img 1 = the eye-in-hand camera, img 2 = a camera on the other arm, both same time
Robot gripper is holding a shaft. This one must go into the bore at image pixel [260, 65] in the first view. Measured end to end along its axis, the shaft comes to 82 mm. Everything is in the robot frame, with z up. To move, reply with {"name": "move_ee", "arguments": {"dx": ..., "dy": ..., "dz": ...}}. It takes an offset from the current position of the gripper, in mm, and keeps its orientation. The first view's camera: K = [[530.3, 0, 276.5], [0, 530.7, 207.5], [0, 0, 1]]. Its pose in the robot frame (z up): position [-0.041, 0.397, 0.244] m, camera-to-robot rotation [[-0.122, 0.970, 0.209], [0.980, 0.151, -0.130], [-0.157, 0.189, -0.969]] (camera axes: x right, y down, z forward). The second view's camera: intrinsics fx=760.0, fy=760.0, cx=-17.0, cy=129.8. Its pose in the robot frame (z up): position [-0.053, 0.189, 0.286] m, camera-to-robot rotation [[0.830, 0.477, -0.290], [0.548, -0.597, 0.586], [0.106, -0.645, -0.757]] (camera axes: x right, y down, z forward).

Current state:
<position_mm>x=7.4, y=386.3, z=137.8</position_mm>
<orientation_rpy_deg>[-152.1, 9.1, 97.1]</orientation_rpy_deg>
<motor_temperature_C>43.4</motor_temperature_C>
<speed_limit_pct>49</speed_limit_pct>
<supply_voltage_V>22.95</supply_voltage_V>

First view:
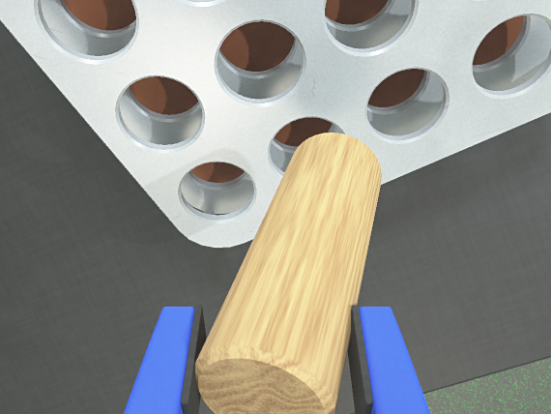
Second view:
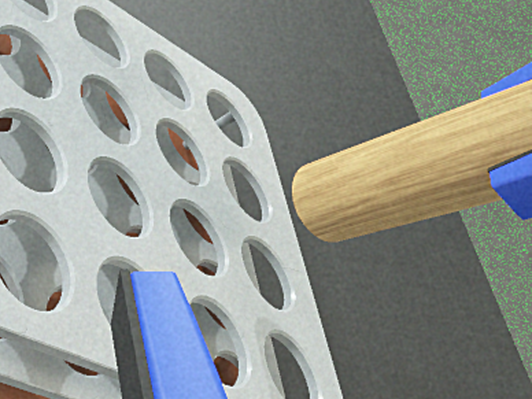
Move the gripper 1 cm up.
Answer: {"name": "move_ee", "arguments": {"dx": 0.0, "dy": 0.0, "dz": 10.0}}
